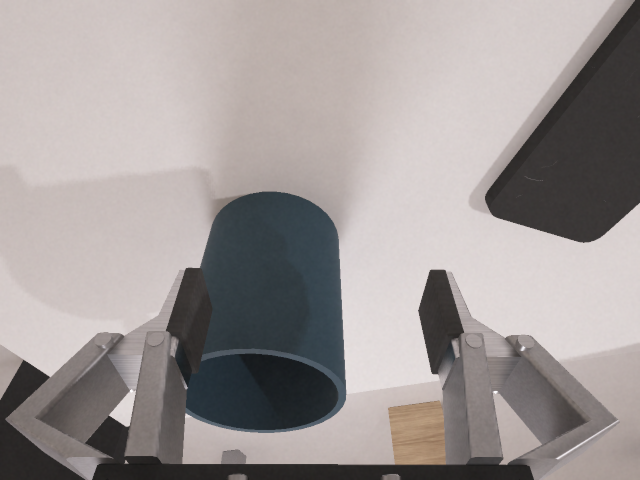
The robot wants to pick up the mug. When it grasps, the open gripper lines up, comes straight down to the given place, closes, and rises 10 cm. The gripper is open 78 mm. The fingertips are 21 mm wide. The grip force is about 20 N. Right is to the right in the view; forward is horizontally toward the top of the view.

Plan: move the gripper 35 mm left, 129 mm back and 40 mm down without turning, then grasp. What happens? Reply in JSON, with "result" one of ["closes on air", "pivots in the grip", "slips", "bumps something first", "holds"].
{"result": "holds"}

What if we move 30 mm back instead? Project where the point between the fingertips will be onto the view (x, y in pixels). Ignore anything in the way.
(316, 337)

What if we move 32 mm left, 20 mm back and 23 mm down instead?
(244, 278)

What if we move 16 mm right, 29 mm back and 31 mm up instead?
(361, 411)

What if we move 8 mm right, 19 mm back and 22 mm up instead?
(339, 373)
